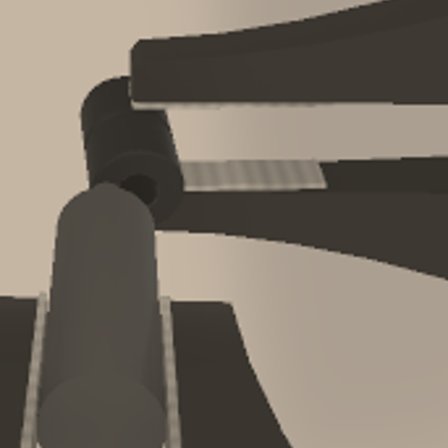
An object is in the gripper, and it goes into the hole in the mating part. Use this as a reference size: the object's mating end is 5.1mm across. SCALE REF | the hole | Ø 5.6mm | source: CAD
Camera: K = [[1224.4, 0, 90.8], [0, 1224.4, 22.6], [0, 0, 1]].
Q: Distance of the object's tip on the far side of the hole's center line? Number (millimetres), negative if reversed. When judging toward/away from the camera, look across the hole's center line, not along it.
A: -1.0

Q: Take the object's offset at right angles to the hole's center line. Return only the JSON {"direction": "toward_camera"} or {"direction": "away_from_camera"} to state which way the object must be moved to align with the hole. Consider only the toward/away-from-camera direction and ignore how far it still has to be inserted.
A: {"direction": "away_from_camera"}

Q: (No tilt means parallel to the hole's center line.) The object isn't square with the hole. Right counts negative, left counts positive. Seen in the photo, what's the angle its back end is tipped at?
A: 4°

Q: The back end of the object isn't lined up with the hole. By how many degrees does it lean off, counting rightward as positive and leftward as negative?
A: -4°

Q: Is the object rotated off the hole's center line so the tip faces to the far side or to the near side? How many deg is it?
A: 8 degrees to the far side

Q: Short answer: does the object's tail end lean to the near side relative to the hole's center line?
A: Yes
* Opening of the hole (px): (138, 192)
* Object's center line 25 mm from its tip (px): (104, 291)
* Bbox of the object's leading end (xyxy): [88, 181, 124, 215]
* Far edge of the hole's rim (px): (140, 208)
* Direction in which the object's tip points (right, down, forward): [0.02, -0.30, 0.95]
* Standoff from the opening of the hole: 1.6 mm
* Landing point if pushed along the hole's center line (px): (105, 192)
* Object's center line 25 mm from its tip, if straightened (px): (123, 314)
